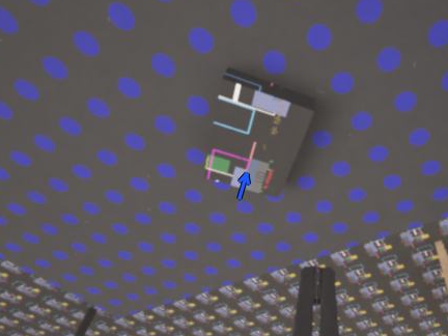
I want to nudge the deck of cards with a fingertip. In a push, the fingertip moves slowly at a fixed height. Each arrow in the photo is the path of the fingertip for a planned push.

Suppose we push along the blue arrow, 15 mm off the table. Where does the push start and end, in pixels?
From (239, 198) to (246, 174)

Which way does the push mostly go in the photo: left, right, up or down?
up

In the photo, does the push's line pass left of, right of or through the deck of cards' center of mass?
Through it

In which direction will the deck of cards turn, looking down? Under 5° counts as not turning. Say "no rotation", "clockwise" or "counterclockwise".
no rotation
